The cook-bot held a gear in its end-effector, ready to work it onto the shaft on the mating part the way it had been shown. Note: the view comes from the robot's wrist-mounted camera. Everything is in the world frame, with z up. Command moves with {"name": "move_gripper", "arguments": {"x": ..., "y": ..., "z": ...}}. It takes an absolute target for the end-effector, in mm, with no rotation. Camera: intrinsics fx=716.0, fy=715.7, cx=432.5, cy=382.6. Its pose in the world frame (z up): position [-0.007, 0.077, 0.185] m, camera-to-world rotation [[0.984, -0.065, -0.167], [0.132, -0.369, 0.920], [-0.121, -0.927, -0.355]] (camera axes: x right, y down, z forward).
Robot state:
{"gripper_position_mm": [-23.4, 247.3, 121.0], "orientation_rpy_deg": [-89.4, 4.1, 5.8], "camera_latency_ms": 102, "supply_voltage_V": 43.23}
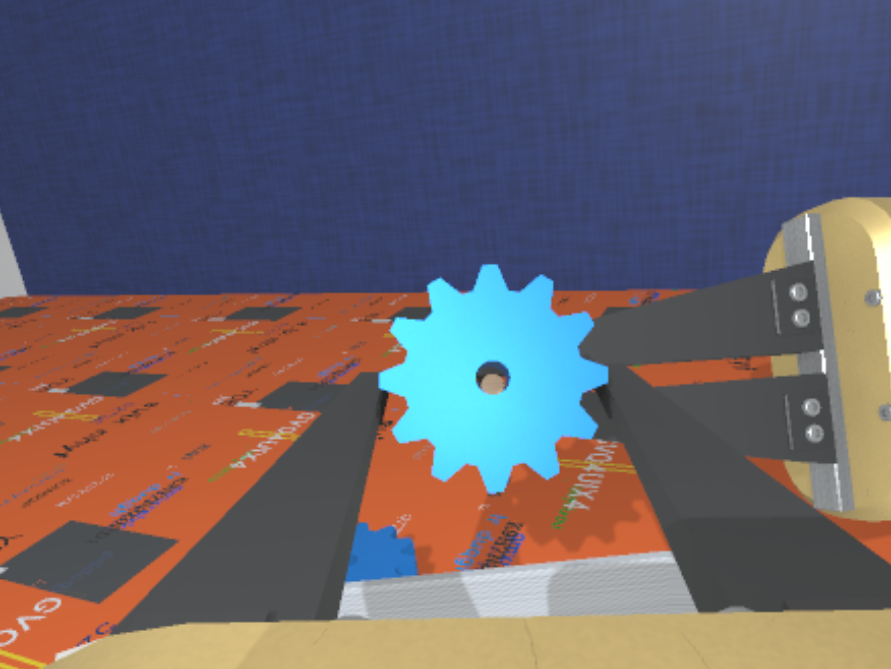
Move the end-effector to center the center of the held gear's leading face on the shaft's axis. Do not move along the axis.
{"name": "move_gripper", "arguments": {"x": -22.9, "y": 247.1, "z": 120.3}}
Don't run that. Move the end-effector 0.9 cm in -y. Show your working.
Now at [-23.4, 247.3, 121.0]
Move by [0.0, -9.0, 0.0]
x: -23.4 + 0.0 = -23.4
y: 247.3 - 9.0 = 238.3
z: 121.0 + 0.0 = 121.0
Final answer: {"name": "move_gripper", "arguments": {"x": -23.4, "y": 238.3, "z": 121.0}}
